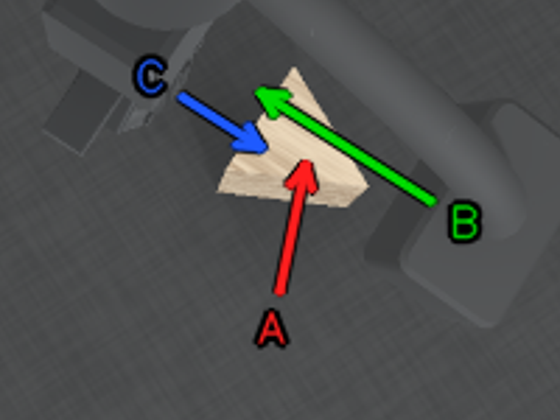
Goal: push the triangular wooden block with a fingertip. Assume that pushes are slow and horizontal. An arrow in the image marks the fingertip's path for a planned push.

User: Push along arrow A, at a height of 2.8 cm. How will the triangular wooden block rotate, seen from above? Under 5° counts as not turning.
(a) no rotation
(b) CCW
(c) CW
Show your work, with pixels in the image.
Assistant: The push goes from (279, 291) to (305, 165).
In the image, it goes mostly up.
The center of mass is at (287, 153). Projected to the push's height, it's at (290, 149).
The push's line passes right of the center of mass.
Pushing up, right of the center of mass, turns it counterclockwise.
Answer: b
